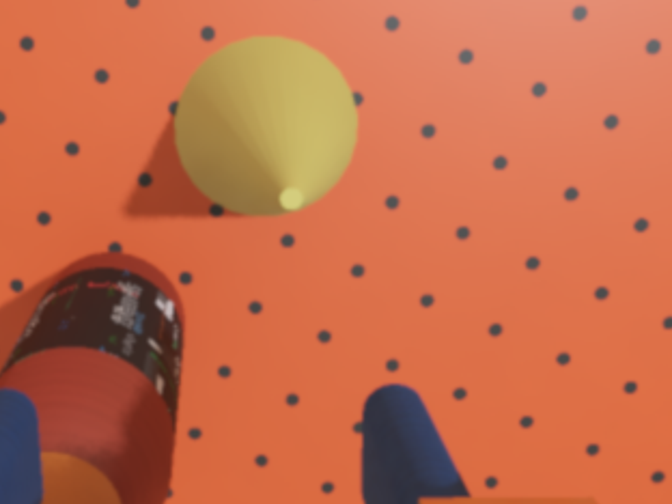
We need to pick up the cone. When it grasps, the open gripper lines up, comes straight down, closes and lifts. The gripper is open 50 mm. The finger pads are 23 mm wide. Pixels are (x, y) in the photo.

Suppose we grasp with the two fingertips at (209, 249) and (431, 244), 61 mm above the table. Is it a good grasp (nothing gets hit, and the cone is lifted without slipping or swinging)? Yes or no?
No
